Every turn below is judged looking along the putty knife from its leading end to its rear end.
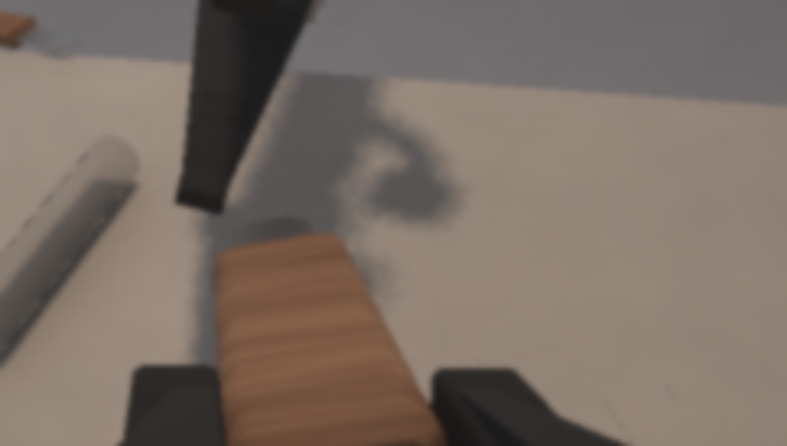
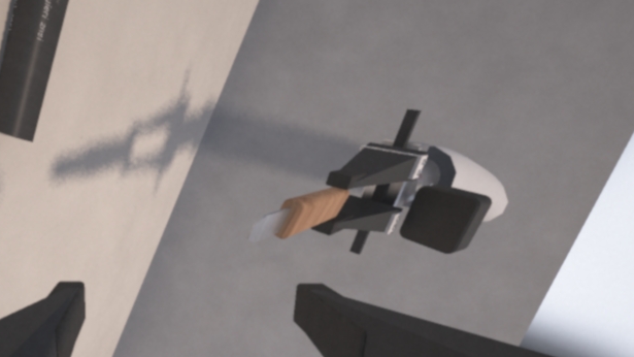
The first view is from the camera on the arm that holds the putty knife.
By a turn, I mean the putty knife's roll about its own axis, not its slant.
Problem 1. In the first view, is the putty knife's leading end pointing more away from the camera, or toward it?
Away
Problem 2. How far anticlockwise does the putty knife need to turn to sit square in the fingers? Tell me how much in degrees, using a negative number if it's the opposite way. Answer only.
11
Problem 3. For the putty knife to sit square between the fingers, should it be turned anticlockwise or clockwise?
Anticlockwise
